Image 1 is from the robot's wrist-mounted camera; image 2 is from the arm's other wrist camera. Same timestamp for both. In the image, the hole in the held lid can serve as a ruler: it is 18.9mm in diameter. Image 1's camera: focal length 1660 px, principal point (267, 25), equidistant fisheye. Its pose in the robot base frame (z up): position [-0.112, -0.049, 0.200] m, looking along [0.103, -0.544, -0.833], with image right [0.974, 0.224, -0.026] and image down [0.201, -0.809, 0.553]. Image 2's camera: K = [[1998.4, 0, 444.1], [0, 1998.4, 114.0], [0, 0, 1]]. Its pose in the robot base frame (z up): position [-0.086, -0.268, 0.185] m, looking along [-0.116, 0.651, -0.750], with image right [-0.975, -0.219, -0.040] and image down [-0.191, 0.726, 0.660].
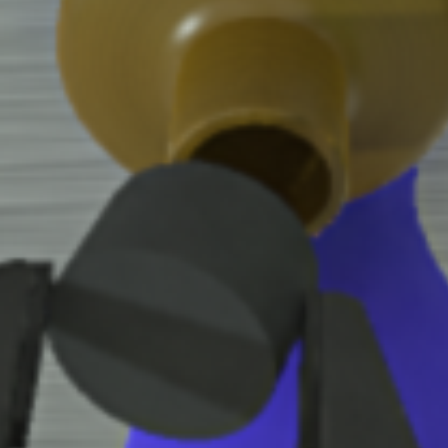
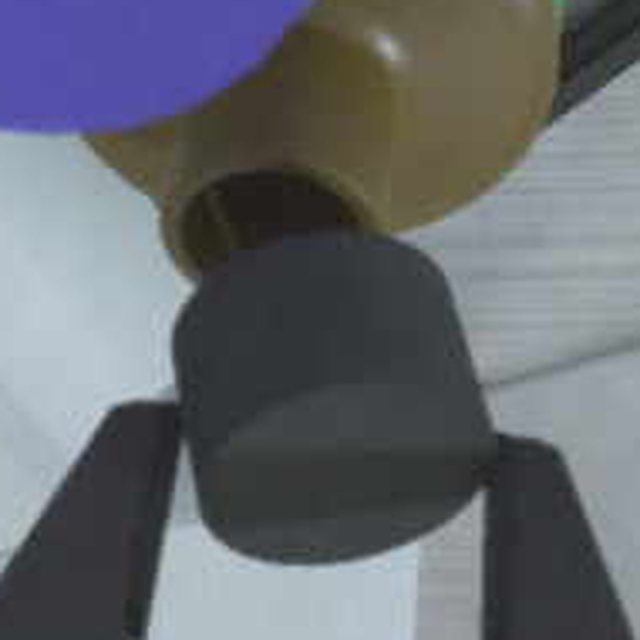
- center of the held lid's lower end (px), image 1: (209, 256)
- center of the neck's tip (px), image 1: (256, 183)
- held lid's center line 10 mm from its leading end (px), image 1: (174, 319)
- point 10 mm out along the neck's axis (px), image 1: (253, 249)
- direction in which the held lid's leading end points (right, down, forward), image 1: [0.29, -0.47, 0.83]
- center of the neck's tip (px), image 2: (272, 238)
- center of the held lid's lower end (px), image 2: (312, 324)
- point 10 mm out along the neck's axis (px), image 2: (258, 330)
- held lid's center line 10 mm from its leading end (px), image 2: (337, 429)
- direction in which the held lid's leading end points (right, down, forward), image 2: [-0.23, -0.69, 0.68]
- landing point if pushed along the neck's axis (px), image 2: (323, 232)
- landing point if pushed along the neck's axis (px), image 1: (215, 189)
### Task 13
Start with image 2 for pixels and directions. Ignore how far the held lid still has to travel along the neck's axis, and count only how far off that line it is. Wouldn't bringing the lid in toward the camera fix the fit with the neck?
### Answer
No
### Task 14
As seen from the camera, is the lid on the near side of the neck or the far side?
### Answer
near
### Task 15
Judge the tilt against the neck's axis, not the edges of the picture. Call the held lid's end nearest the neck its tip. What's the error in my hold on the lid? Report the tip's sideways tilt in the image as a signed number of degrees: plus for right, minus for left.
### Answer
-16°
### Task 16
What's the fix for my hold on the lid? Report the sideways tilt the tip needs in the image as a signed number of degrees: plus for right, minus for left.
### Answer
16°
